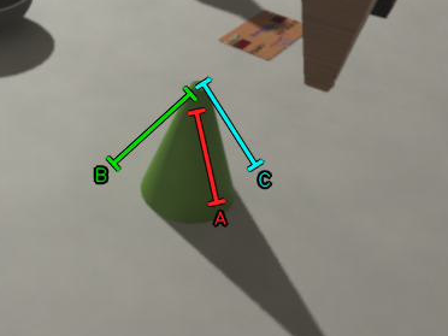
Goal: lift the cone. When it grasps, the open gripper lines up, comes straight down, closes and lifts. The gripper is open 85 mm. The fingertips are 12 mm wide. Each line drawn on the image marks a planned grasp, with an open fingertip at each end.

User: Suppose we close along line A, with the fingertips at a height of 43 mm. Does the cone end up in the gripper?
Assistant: Yes
